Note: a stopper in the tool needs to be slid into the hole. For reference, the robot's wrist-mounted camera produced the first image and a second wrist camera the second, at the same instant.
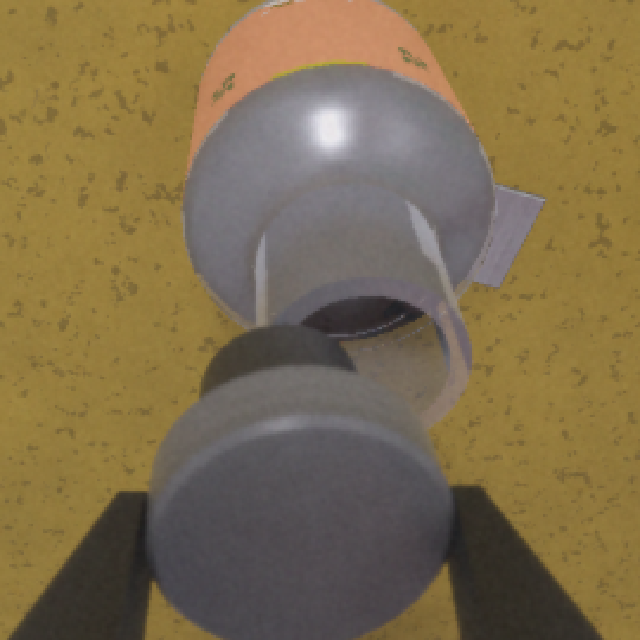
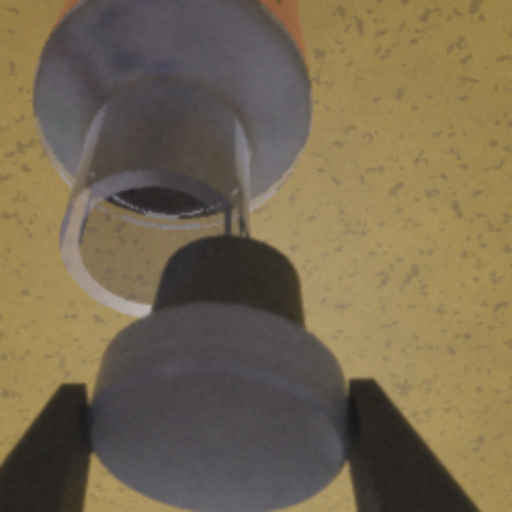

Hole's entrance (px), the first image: (364, 368)
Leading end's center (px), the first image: (279, 392)
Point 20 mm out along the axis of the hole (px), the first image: (380, 457)
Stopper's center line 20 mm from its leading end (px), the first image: (293, 482)
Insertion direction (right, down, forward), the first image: [-0.03, -0.53, 0.85]
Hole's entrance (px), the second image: (155, 249)
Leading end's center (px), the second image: (230, 286)
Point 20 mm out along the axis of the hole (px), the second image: (144, 331)
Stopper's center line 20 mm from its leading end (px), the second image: (221, 382)
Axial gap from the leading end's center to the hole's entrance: 7.5 mm
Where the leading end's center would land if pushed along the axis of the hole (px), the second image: (231, 257)
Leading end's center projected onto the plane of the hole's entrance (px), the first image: (278, 362)
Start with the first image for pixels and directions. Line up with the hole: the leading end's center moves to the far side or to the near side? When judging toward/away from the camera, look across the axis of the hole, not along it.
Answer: Far side
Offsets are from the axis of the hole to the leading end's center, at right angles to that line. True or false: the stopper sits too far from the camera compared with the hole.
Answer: False
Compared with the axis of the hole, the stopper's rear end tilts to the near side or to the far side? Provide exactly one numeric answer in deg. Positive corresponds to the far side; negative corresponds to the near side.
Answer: -4
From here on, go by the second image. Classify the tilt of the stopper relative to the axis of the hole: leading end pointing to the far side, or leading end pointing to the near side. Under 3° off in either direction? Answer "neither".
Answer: Near side
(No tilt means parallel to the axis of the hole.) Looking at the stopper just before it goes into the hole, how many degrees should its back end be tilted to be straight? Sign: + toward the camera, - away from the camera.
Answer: +4°
